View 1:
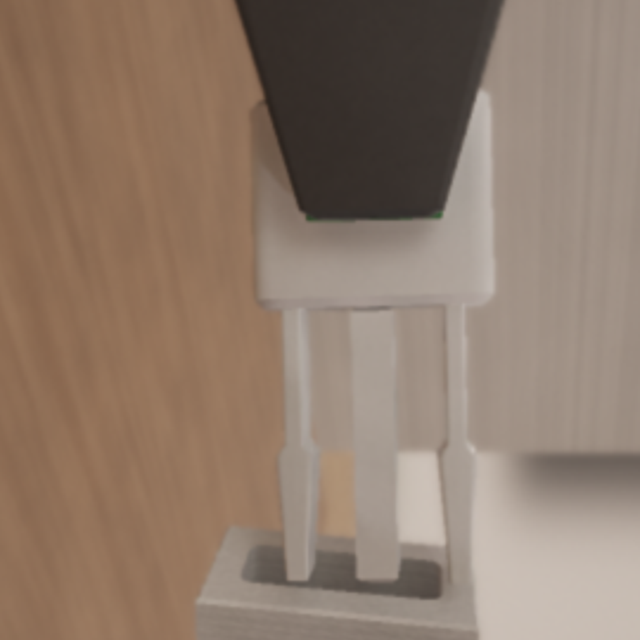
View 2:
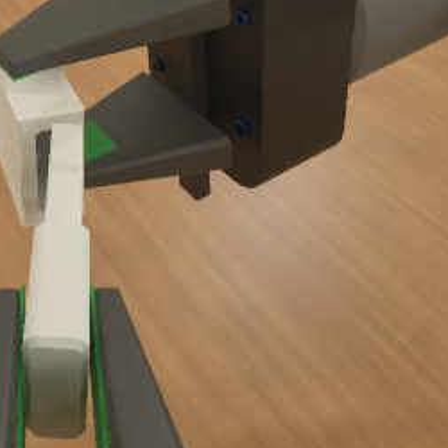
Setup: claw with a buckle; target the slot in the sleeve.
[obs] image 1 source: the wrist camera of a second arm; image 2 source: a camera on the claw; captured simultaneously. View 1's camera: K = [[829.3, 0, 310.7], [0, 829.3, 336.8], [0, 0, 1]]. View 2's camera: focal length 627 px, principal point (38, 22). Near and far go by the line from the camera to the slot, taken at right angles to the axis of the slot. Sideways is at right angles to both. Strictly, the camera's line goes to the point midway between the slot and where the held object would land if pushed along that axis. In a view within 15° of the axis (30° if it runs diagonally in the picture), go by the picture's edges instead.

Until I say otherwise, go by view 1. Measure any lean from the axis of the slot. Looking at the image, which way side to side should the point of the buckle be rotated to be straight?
Left
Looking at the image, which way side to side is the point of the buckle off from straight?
Right
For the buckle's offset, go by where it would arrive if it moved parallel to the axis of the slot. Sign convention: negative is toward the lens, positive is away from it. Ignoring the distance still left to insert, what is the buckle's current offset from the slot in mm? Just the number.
-2.9
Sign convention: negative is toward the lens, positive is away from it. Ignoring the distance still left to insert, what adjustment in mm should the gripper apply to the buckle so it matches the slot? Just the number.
2.9
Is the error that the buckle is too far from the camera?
No
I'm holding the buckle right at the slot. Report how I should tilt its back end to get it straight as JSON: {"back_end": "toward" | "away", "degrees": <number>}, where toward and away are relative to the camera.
{"back_end": "toward", "degrees": 20}
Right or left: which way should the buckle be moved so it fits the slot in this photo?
left
